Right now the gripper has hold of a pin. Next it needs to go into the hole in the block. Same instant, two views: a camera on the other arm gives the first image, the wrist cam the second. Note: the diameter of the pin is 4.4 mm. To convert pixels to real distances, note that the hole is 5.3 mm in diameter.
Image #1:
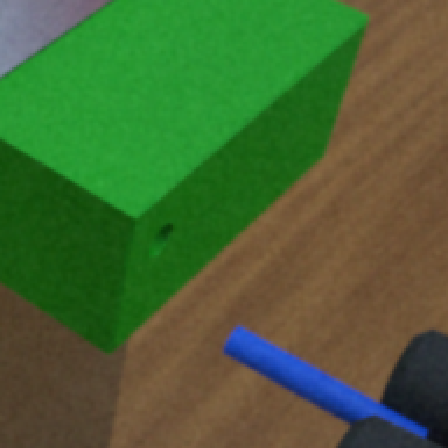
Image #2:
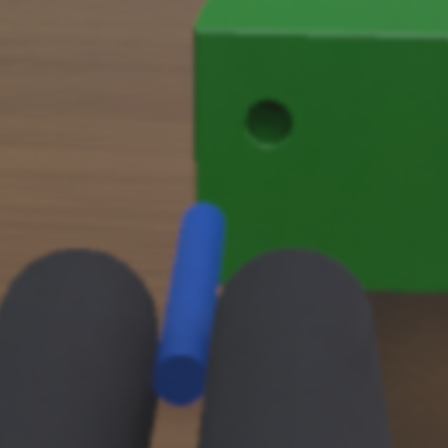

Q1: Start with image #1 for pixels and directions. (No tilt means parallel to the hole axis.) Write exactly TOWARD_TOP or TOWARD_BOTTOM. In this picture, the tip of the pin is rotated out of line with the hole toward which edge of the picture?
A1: TOWARD_BOTTOM
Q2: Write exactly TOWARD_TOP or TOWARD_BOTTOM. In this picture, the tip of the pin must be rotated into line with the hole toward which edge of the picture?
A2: TOWARD_TOP
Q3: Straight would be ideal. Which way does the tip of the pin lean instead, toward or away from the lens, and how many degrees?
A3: Toward the lens, 2.6°
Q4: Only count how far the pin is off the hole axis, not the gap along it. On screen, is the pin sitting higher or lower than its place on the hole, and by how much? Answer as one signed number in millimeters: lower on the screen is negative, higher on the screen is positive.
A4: -6.8 mm
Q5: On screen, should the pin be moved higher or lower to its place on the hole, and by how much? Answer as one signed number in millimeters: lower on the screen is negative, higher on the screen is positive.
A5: +6.8 mm
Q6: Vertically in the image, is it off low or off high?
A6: Low
